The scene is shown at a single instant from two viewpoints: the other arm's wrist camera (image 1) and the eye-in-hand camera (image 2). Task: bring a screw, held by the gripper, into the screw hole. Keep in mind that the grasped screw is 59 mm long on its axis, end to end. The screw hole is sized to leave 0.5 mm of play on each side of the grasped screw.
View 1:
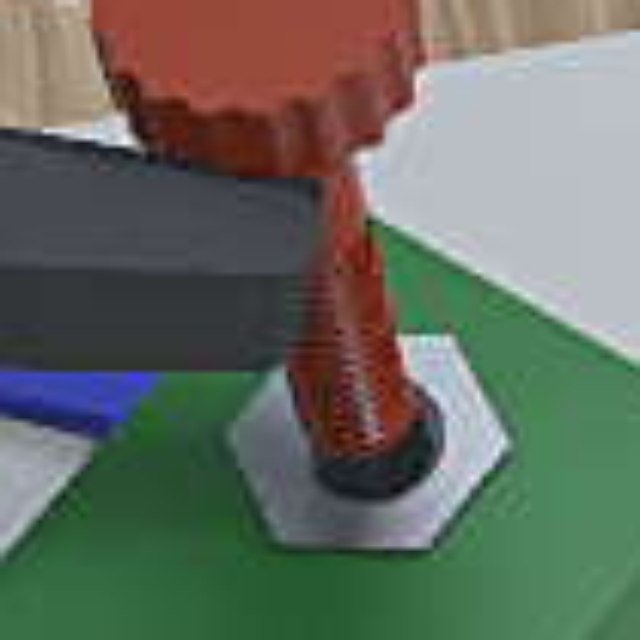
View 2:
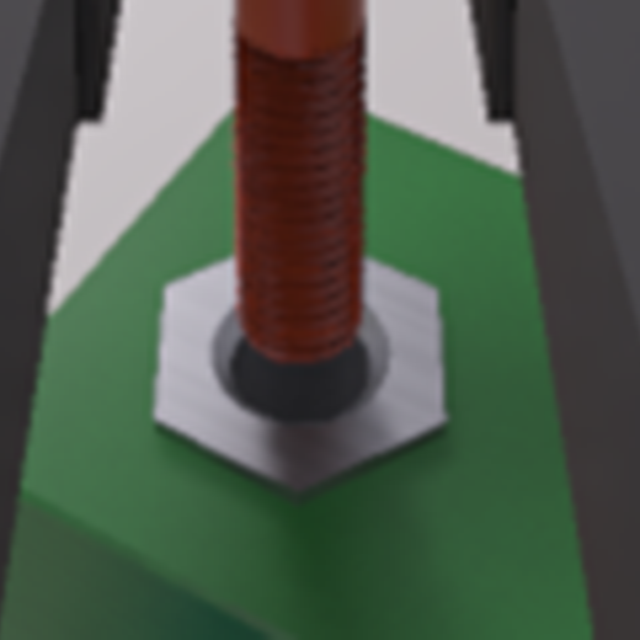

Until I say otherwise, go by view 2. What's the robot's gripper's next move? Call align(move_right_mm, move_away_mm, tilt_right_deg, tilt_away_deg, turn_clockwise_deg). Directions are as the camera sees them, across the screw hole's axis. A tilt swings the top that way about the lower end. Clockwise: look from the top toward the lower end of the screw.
align(0.0, 0.4, 0, 0, 0)
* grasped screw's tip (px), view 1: [355, 412]
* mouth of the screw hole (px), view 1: [366, 438]
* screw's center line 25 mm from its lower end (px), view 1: [314, 246]
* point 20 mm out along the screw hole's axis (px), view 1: [334, 311]
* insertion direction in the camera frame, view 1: [0.04, 0.46, 0.89]
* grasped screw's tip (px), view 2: [300, 314]
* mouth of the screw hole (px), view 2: [300, 351]
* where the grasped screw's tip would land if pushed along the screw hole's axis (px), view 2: [300, 355]
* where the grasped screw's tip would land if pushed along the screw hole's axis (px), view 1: [362, 438]
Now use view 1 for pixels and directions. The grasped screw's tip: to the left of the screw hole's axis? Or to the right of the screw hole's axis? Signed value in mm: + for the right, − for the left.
-0.4
